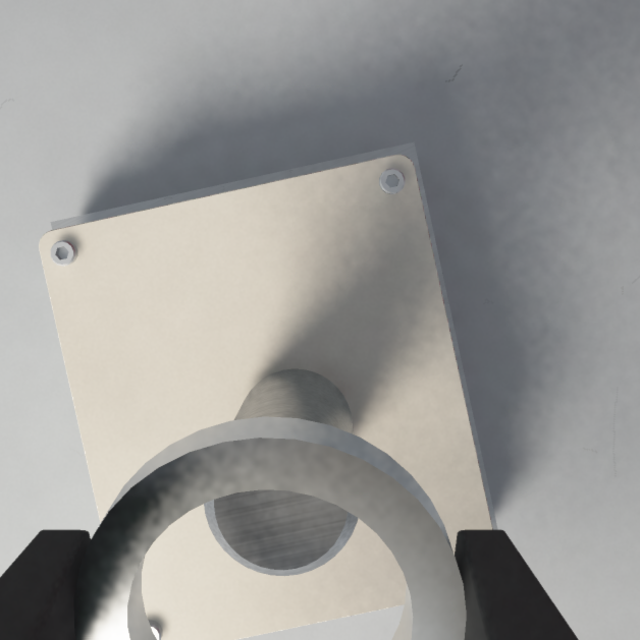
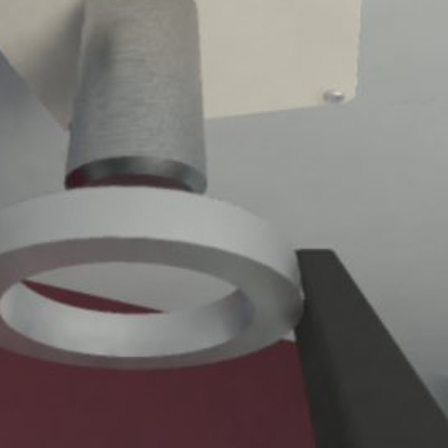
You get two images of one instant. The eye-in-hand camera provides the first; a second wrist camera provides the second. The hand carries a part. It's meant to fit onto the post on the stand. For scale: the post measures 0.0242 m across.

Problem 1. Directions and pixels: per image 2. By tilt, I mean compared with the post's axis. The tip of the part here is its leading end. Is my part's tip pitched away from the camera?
Yes.
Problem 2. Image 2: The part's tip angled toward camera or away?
away
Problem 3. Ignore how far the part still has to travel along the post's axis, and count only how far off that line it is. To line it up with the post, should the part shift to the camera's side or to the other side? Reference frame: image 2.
the other side
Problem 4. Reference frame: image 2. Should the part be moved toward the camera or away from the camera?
away from the camera
